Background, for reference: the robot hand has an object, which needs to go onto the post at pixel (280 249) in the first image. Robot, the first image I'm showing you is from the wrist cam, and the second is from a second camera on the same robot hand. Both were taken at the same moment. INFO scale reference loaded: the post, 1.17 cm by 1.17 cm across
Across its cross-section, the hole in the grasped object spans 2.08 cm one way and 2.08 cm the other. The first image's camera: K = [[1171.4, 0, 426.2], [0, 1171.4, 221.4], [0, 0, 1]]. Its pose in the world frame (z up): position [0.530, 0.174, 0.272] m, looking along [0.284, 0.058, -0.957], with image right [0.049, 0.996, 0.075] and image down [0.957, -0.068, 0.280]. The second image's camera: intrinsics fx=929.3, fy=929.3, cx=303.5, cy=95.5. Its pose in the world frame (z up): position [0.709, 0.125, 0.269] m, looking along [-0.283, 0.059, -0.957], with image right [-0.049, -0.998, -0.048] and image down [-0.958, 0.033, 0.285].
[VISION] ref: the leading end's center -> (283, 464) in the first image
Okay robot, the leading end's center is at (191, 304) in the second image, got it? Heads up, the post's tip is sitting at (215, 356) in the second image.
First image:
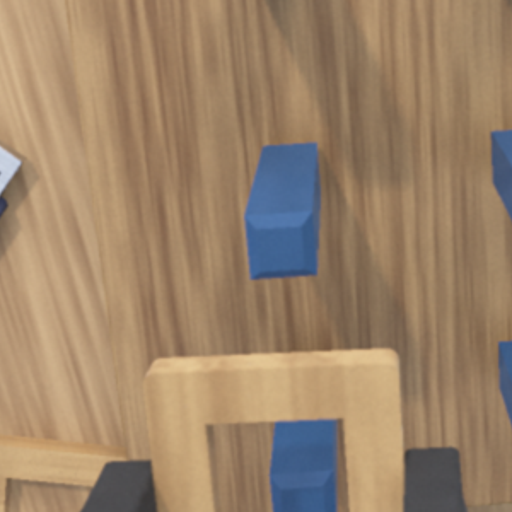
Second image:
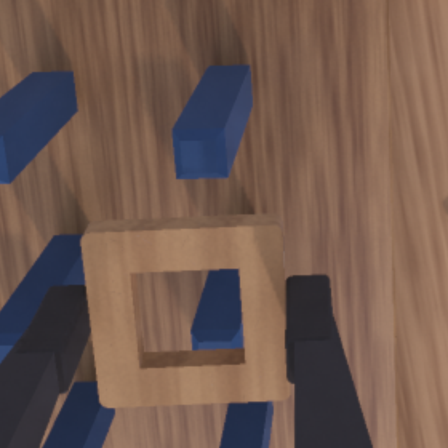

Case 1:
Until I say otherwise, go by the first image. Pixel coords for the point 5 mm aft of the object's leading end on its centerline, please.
(280, 480)
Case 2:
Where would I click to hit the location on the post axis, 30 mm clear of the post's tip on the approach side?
(271, 311)
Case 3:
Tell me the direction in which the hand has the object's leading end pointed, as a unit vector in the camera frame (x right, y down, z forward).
[-0.01, -0.28, 0.96]
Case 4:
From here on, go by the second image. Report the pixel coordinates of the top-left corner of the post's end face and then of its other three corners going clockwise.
(198, 342), (230, 341), (233, 370), (200, 370)
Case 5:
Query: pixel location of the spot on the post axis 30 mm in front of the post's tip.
(195, 438)
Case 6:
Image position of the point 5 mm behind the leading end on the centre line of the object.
(189, 317)
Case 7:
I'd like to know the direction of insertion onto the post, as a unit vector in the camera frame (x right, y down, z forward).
[0.05, -0.29, 0.96]
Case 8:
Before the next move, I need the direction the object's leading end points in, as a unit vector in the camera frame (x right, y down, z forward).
[-0.01, -0.28, 0.96]
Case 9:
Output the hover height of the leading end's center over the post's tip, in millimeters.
25.0 mm
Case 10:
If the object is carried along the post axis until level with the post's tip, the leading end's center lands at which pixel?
(209, 248)
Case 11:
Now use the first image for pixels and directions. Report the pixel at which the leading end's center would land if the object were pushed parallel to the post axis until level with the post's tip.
(289, 397)
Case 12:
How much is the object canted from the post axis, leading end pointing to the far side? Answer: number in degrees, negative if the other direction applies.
-1
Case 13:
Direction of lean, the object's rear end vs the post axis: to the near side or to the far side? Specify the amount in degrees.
Far side, 1 degree
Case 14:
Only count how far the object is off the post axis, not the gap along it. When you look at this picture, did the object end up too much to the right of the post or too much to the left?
right
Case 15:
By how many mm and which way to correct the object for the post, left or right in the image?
4.4 mm left
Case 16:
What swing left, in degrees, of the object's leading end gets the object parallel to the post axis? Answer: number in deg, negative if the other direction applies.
3
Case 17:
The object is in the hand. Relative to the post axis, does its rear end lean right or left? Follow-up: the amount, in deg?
Left, 3 degrees
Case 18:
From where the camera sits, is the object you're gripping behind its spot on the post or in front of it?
Behind
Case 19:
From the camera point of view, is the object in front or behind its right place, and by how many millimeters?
Behind, 27.2 mm
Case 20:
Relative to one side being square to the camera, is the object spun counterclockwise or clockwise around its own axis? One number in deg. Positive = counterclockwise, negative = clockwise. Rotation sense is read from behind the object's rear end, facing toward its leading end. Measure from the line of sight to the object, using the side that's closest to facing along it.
15
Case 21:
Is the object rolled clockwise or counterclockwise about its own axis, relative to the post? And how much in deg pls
0 degrees
